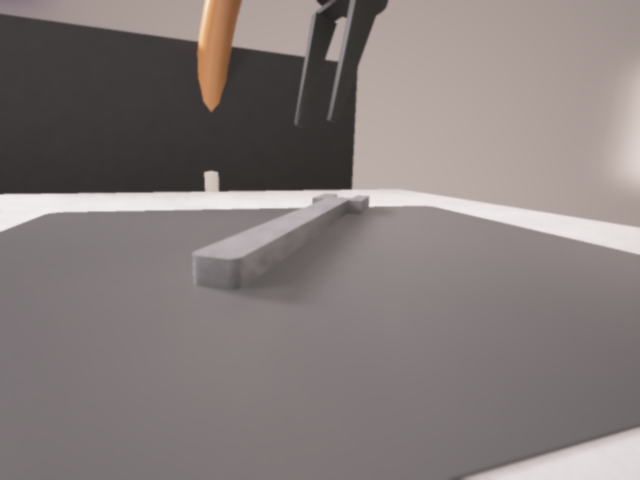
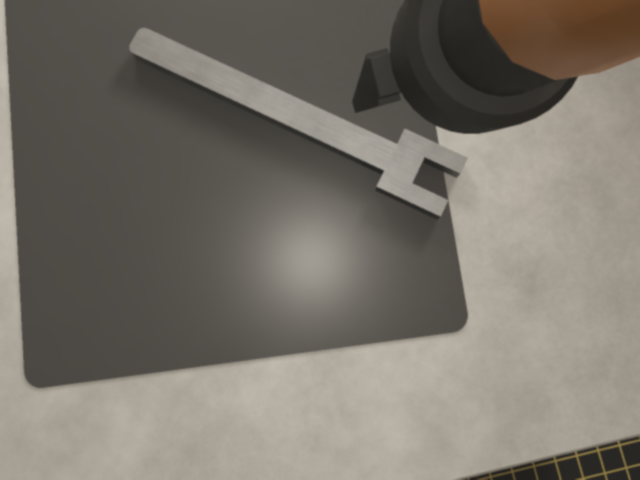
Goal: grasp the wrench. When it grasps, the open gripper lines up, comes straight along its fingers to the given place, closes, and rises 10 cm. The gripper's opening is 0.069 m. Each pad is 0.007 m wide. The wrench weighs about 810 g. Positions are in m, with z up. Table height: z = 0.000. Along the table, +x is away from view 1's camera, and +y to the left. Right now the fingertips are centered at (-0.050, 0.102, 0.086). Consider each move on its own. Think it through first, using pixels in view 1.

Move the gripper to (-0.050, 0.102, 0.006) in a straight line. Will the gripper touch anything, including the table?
Path of the gripper's tip: (313, 124) to (312, 206)
Height above the table: 0.086 m to 0.006 m
After 0.072 m, a finger hits the wrench at (331, 202).
Answer: Yes.

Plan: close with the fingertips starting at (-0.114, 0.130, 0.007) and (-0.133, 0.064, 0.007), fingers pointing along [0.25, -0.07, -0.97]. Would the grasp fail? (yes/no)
Open fingertips: (277, 213) and (357, 219)
Their height above the table: 0.007 m
Way in: clear.
The fingers overlap it by 0.008 m from their tips.
Width at the pads: 0.023 m
Once gripped, the pads press on it head-on.
Weight: about 810 g
Center of mass: (315, 217)
The pads can hold that.
Answer: no

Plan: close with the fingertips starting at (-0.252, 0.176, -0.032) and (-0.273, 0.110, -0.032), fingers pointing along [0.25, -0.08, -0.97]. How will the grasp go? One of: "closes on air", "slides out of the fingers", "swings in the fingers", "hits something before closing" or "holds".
Open fingertips: (156, 331) and (281, 357)
Their height above the table: -0.032 m
Way in: a finger hits the table at (269, 302).
Answer: hits something before closing

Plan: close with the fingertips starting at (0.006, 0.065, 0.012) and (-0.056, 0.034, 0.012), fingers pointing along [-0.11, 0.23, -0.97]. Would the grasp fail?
Open fingertips: (344, 195) and (379, 202)
Their height above the table: 0.012 m
Way in: clear.
The fingers overlap it by 0.003 m from their tips.
They meet a corner or a slope.
That's too steep for friction to hold.
Answer: Yes

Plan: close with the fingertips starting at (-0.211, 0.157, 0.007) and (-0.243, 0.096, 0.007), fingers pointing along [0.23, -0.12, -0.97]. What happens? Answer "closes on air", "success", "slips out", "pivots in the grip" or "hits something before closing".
Open fingertips: (213, 238) and (316, 256)
Their height above the table: 0.007 m
Way in: clear.
The fingers overlap it by 0.008 m from their tips.
Width at the pads: 0.025 m
Once gripped, the pads press on it about 10° from head-on.
Weight: about 810 g
Center of mass: (315, 217)
That's more twist than the pads can resist.
Answer: pivots in the grip

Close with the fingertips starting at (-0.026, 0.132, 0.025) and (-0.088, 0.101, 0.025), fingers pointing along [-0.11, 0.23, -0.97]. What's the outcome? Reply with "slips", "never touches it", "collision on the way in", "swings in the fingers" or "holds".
Open fingertips: (285, 184) and (312, 190)
Their height above the table: 0.025 m
Way in: clear.
Between the pads: nothing. They close 0.041 m to the side of it.
Answer: never touches it
